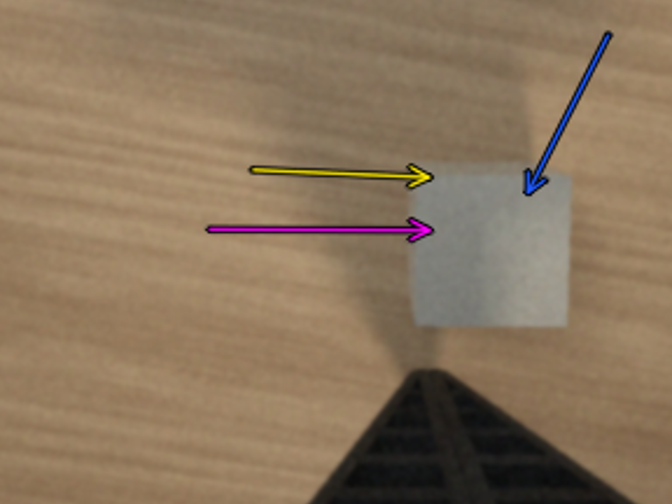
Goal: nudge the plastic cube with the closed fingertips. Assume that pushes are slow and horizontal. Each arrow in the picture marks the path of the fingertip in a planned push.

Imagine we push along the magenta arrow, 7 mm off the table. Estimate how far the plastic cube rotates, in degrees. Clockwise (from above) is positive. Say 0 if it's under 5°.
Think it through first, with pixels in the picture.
The push goes from (209, 229) to (429, 230).
In the picture, it goes mostly right.
The center of mass is at (480, 237). Projected to the push's height, it's at (476, 231).
The push's line passes through the center of mass.
Pushing right, through the center of mass, slides it with almost no turn.
Answer: 0
